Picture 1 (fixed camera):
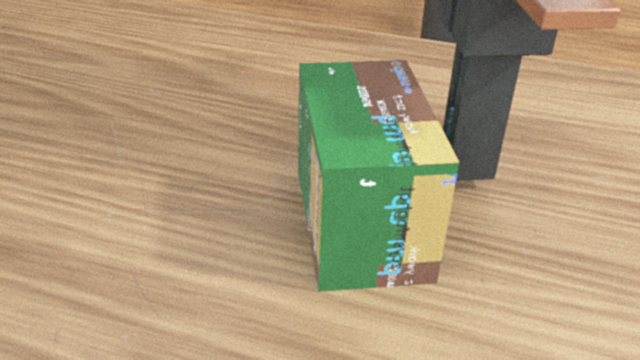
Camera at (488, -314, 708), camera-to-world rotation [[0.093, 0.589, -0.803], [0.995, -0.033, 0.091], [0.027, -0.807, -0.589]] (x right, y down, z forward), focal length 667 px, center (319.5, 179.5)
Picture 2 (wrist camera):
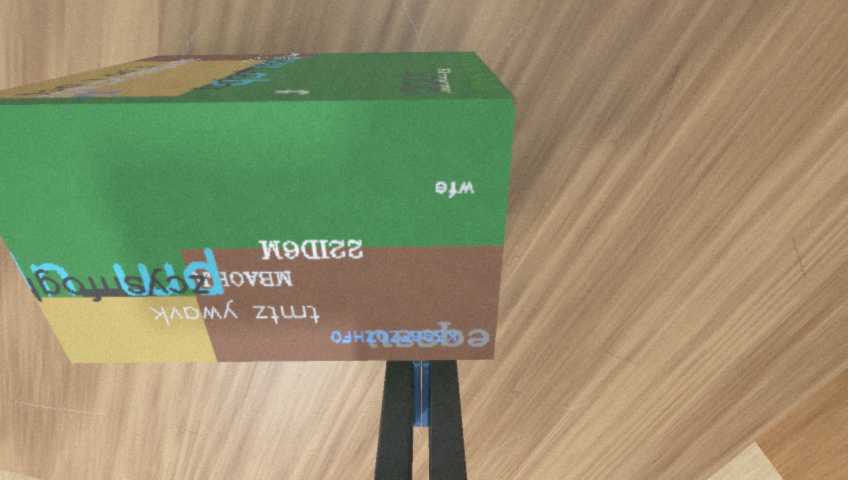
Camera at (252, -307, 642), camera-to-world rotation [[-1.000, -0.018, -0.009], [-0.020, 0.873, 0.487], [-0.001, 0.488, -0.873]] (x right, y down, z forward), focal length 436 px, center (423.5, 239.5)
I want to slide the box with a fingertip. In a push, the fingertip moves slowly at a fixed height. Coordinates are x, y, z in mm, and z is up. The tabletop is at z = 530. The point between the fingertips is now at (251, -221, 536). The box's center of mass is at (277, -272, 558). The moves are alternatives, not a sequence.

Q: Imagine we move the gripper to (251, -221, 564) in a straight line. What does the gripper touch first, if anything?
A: Nothing

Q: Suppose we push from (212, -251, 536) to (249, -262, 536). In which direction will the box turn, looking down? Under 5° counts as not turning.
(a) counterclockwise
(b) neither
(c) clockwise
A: b

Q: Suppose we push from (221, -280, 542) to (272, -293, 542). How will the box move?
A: It slides, and turns counterclockwise by about 20° (seen from above).

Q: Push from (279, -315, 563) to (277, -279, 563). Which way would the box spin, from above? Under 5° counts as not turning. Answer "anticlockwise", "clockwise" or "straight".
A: straight

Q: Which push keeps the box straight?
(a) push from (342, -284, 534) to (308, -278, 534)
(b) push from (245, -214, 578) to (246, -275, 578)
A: (a)

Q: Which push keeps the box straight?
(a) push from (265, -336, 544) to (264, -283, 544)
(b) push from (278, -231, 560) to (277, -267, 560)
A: (b)

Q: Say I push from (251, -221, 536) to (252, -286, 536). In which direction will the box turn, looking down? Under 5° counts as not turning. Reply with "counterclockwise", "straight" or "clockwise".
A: counterclockwise

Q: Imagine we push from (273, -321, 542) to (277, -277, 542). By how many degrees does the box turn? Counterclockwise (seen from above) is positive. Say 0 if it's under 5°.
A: 0

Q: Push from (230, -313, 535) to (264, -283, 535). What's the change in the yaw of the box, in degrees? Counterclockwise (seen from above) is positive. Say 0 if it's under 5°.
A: -19

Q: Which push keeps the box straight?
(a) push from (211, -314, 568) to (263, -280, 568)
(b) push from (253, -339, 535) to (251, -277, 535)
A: (a)

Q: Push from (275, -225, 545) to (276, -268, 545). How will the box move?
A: It slides along with almost no turn.

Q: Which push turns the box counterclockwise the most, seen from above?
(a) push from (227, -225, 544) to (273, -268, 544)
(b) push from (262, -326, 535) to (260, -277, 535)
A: (a)
